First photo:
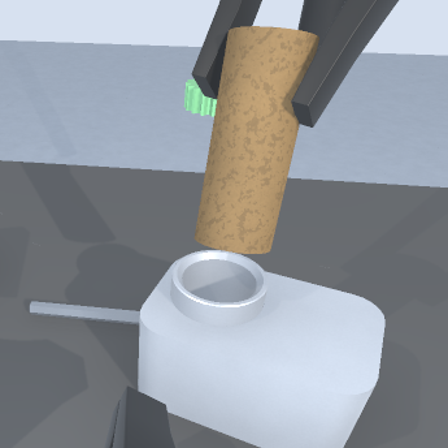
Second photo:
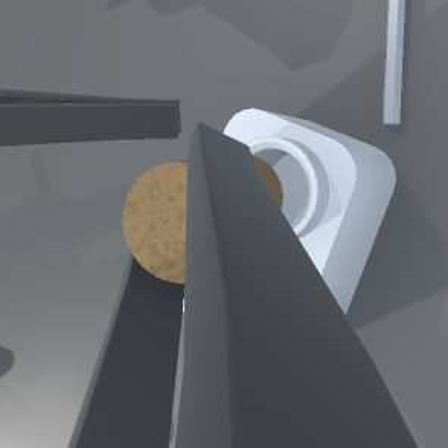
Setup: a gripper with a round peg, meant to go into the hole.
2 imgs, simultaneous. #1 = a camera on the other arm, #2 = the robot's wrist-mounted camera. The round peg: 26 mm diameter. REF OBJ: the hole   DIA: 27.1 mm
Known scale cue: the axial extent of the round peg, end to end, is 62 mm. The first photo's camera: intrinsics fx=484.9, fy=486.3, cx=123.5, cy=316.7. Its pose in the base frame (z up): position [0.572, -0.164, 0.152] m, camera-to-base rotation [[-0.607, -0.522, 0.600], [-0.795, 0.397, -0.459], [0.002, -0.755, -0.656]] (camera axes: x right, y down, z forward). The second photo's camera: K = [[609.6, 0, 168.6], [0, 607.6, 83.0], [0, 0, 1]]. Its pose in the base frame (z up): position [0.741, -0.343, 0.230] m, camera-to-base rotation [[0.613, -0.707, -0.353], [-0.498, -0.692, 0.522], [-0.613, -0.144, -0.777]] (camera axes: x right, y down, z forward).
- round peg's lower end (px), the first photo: (232, 243)
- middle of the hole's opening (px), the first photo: (219, 275)
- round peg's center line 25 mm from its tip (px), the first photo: (247, 167)
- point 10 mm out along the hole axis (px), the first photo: (223, 252)
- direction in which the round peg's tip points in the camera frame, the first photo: [-0.11, 0.92, 0.39]
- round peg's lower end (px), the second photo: (241, 194)
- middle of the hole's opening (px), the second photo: (268, 188)
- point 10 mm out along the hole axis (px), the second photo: (252, 188)
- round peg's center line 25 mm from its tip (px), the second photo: (221, 203)
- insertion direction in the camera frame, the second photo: [0.61, 0.14, 0.78]
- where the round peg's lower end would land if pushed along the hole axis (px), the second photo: (264, 195)
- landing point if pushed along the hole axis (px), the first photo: (226, 277)

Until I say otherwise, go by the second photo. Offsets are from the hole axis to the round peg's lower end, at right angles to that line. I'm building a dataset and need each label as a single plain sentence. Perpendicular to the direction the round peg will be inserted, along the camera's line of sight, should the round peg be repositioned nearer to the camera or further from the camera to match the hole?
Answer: It should be repositioned nearer to the camera.

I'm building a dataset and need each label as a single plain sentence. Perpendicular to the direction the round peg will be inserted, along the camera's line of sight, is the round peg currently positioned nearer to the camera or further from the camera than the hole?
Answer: It is positioned further from the camera.

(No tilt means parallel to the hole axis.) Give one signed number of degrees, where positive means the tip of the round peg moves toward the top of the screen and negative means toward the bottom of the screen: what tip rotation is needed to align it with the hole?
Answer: -5

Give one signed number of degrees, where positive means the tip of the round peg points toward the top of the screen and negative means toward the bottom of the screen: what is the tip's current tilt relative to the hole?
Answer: 5

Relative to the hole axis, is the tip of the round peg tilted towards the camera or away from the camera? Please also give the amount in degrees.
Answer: 18° away

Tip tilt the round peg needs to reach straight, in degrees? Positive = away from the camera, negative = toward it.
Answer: -18°

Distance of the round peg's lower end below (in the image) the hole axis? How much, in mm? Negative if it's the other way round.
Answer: +2.1
